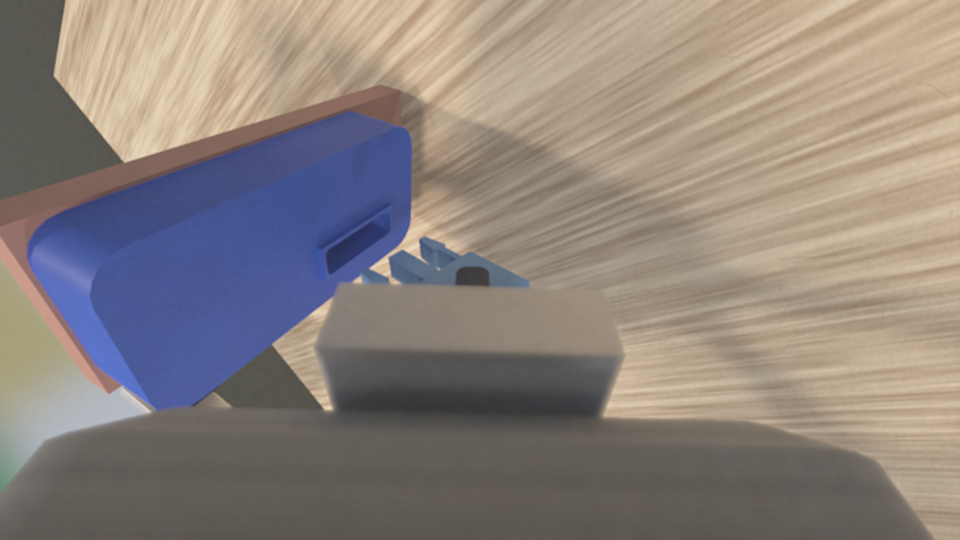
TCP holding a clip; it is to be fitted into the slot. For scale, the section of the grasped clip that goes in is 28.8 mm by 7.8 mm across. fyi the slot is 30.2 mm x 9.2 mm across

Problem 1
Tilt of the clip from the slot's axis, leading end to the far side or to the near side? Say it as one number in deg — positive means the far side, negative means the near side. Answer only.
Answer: +14
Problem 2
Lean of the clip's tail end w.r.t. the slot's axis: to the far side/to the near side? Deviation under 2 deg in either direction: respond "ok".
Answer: near side
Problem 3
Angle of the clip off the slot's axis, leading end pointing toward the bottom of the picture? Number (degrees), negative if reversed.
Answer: -6
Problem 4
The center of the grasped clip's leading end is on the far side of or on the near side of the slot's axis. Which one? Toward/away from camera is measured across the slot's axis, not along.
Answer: far side
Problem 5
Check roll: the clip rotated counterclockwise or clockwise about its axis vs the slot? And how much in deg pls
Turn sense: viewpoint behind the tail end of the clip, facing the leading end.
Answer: counterclockwise, 3 deg
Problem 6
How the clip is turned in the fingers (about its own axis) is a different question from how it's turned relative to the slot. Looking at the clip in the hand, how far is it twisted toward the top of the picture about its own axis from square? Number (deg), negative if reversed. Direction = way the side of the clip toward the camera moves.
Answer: -1
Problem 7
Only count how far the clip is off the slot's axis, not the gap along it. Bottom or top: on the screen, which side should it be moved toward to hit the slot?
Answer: top
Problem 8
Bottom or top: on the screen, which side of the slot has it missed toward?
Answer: bottom
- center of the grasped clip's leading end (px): [395, 262]
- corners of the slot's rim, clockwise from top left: [325, 251], [389, 209], [390, 232], [328, 276]
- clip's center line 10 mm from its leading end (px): [416, 275]
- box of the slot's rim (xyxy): [325, 209, 390, 276]
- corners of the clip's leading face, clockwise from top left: [359, 271], [425, 235], [427, 254], [364, 291]
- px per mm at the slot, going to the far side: 1.8
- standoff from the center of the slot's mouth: 12.7 mm
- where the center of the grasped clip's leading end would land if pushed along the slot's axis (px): [364, 248]
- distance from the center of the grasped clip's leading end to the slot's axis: 4.0 mm
